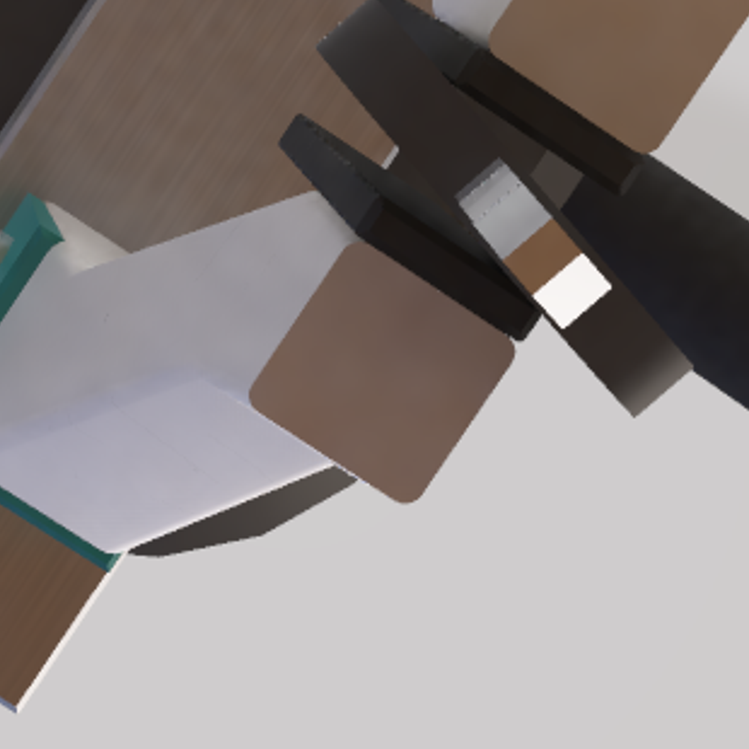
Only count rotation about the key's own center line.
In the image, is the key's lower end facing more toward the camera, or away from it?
Toward

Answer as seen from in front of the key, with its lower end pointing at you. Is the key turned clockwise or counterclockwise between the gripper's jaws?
Clockwise

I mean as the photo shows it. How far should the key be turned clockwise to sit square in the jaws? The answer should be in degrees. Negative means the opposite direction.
-15
